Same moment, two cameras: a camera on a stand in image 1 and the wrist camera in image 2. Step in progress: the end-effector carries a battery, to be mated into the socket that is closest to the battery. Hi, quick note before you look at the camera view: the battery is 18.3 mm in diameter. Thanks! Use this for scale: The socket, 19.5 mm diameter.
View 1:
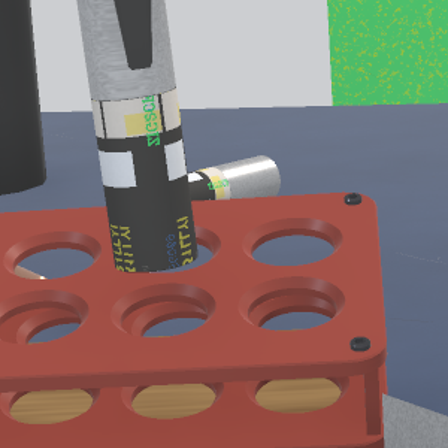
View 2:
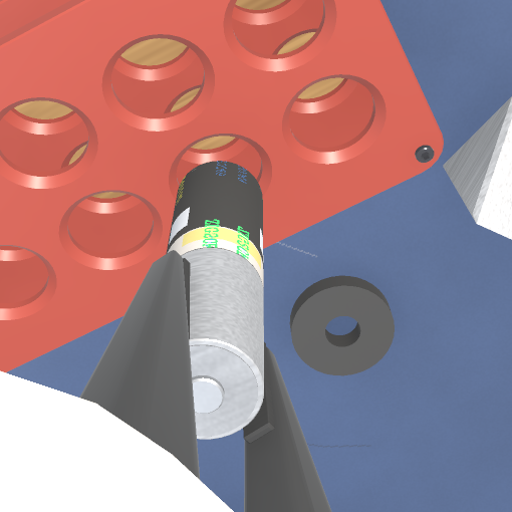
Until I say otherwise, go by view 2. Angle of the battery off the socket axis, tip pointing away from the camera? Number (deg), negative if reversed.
13
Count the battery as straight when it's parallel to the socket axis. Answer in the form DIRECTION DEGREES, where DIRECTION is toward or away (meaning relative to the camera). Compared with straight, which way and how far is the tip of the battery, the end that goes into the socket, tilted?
away 13
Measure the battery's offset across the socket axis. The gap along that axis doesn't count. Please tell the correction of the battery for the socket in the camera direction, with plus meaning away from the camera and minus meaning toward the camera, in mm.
+2 mm
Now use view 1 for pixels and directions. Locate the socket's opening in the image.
(163, 309)
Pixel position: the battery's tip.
(156, 262)
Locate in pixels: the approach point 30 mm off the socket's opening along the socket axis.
(149, 187)
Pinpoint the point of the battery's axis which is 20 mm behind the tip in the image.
(144, 172)
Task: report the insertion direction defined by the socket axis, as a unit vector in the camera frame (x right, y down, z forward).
[0.11, 0.84, 0.53]
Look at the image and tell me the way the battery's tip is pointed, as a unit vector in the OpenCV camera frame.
[0.14, 0.95, 0.29]
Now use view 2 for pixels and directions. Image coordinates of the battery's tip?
(219, 199)
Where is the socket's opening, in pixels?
(220, 176)
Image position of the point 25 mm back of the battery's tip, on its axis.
(214, 258)
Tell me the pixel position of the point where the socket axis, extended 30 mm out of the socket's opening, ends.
(240, 267)
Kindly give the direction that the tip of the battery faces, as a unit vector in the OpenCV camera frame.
[0.02, -0.37, 0.93]
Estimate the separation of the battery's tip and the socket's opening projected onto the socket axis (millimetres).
11
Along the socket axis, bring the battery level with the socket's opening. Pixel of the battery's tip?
(213, 170)
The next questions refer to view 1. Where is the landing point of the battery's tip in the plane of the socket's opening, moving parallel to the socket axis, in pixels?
(161, 304)
